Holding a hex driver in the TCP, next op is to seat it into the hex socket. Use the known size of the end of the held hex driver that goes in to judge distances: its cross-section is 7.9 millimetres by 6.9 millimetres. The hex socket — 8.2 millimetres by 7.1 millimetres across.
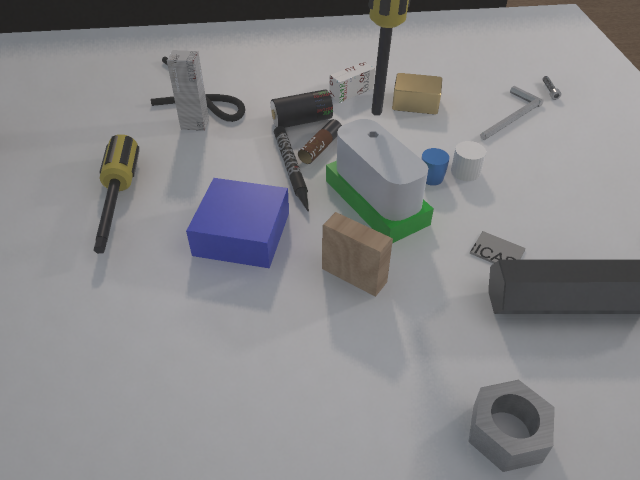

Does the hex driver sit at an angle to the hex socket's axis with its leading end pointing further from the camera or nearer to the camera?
further
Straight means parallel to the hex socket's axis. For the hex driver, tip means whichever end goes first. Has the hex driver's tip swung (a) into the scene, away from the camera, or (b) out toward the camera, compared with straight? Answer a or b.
a
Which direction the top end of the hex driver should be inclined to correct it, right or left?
It should be inclined to the left.
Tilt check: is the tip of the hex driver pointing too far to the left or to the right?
left
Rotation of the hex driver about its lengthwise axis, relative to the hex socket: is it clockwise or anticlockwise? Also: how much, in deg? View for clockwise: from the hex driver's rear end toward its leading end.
Can't tell exactly from this view: probably between 27 degrees clockwise and 10 degrees anticlockwise. A closer look or another angle would help.
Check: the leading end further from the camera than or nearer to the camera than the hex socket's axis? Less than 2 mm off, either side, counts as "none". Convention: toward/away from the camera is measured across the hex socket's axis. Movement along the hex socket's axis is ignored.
further
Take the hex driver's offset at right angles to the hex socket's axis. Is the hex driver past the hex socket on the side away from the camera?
Yes
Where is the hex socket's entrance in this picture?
(373, 134)
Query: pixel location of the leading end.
(376, 113)
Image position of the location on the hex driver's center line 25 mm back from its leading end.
(380, 83)
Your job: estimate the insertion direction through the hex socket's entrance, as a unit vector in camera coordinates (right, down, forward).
[0.00, 0.70, 0.71]
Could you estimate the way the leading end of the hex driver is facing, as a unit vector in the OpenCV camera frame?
[-0.02, 0.67, 0.74]
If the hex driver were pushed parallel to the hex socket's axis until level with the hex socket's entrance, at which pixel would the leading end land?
(375, 125)
